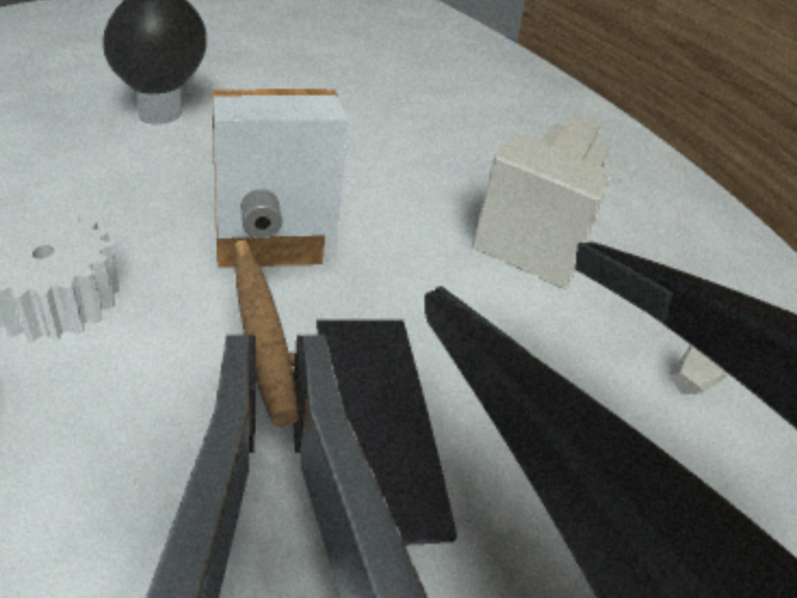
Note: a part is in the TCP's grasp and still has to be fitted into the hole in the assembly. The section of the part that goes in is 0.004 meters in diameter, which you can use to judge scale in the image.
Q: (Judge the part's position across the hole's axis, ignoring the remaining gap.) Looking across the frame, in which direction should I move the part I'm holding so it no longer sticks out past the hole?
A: To the right.

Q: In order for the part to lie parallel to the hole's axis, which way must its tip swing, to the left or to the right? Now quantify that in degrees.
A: Right, 5 deg

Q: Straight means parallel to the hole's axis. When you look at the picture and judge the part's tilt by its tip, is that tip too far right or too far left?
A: The tip is too far left.

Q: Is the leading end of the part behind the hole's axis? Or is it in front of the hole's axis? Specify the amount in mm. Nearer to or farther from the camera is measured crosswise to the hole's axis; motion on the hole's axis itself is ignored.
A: Behind, 5.3 mm

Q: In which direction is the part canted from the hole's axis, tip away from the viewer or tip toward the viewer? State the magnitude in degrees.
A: Toward, 1 deg
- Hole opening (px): (262,223)
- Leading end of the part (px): (241,245)
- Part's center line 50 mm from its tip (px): (273,371)
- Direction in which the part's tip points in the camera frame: [-0.15, -0.71, 0.69]
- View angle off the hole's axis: 34 deg
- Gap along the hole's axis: 2.2 mm
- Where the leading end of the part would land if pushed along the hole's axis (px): (241,241)
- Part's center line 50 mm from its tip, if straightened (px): (253,371)
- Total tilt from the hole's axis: 5 deg
